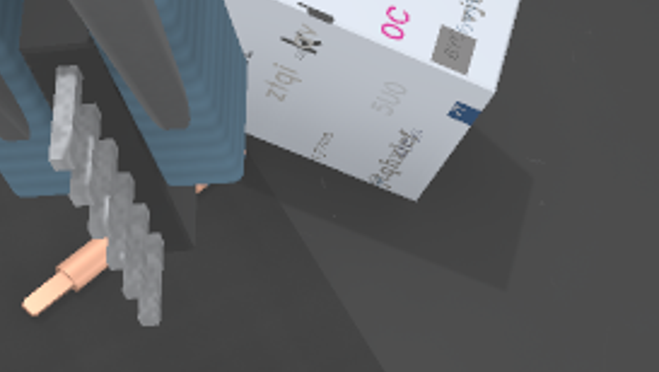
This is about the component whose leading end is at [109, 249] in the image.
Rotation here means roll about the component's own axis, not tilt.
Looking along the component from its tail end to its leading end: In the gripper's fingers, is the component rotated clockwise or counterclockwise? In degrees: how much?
0°

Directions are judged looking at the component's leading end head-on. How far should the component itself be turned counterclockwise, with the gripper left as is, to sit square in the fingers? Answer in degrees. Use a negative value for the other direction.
0
